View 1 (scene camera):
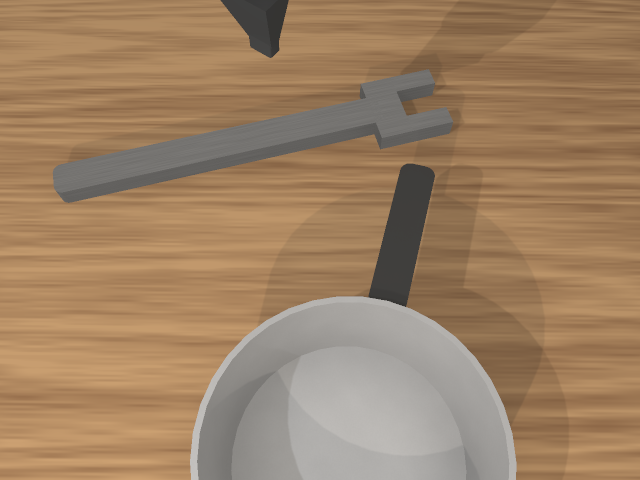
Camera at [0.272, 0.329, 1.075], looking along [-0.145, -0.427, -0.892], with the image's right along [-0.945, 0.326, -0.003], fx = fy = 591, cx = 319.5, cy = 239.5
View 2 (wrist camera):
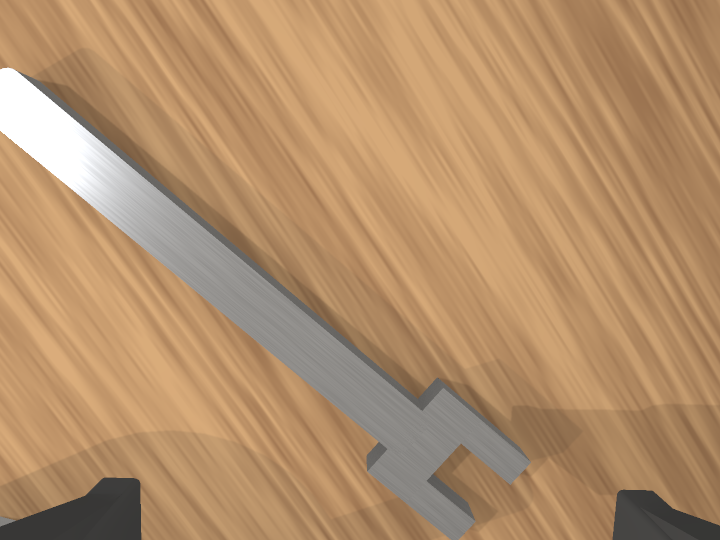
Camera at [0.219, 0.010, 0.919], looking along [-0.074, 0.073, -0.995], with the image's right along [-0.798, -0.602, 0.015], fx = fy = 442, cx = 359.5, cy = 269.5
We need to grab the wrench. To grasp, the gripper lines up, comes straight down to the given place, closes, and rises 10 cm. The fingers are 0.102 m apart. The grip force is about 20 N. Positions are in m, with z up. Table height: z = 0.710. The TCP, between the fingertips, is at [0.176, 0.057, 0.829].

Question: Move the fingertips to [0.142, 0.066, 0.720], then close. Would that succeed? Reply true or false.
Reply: false
